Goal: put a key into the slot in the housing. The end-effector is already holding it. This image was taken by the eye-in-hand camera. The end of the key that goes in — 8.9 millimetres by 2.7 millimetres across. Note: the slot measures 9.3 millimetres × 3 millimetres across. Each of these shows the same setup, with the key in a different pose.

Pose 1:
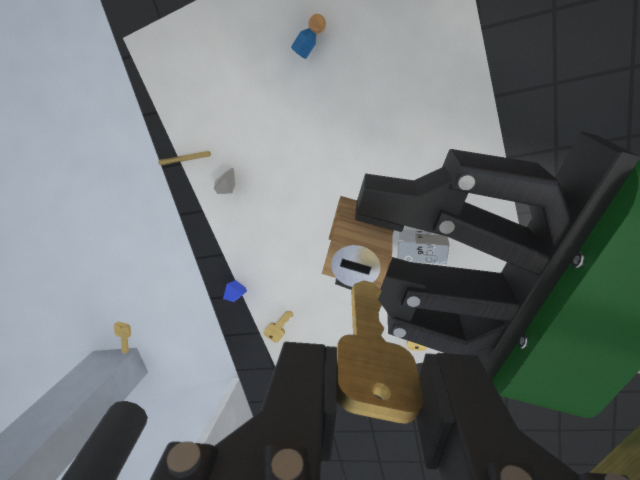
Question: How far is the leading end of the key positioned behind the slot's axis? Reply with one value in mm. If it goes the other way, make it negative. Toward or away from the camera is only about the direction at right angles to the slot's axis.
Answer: 2.3
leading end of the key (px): [366, 284]
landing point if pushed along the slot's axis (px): [367, 275]

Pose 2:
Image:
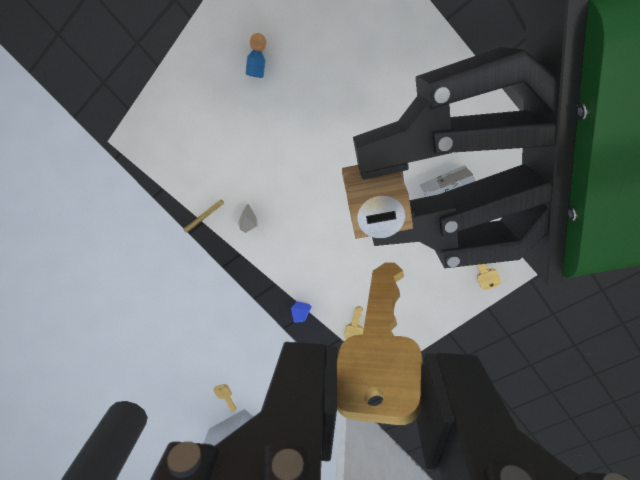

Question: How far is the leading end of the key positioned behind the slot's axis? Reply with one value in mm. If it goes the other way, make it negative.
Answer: 5.4
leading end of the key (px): [390, 265]
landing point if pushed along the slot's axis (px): [383, 232]

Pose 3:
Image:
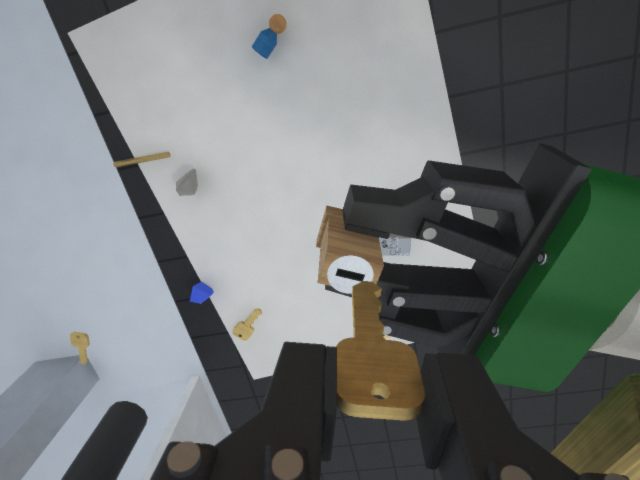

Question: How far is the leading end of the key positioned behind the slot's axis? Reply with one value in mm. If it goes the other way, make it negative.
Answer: -3.9
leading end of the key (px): [367, 284]
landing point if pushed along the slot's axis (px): [364, 263]

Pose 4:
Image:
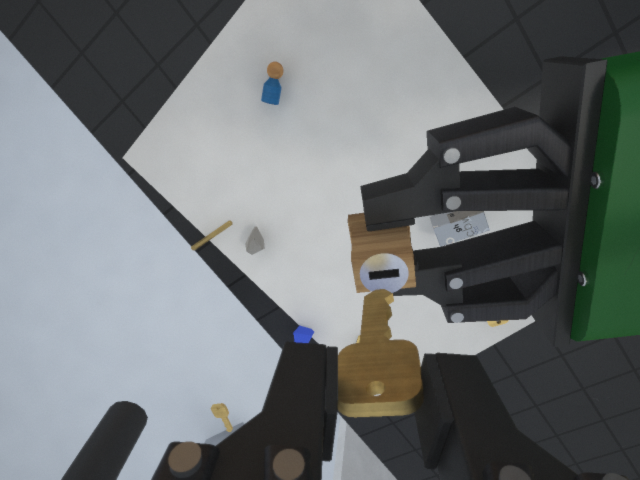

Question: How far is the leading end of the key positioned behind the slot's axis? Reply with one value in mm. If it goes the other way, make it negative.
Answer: 1.6
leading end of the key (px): [380, 293]
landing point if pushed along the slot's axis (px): [379, 279]

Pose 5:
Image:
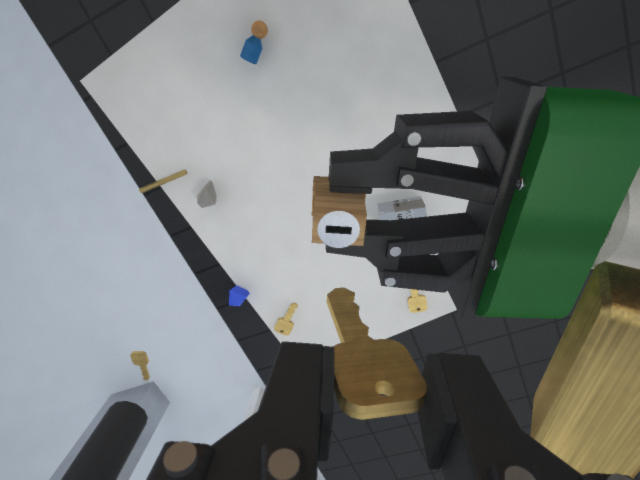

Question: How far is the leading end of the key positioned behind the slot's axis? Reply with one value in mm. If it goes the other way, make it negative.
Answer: 4.7
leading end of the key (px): [339, 291]
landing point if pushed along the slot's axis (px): [339, 241]
